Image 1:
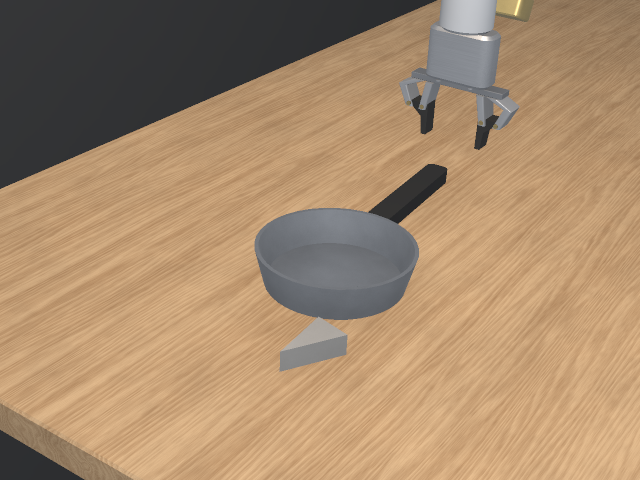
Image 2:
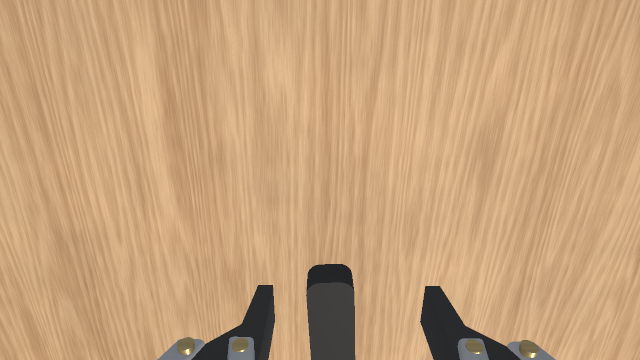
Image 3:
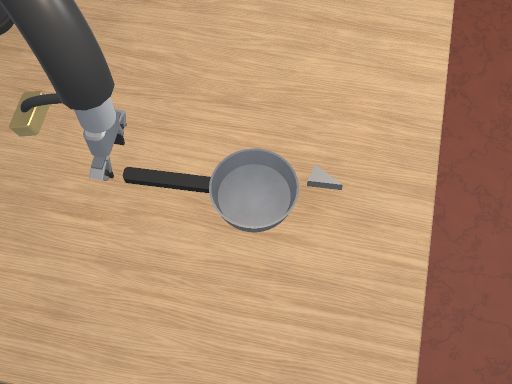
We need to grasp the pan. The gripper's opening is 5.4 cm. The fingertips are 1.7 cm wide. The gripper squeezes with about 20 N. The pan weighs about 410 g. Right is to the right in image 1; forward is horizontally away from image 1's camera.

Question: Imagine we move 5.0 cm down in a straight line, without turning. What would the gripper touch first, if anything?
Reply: Nothing
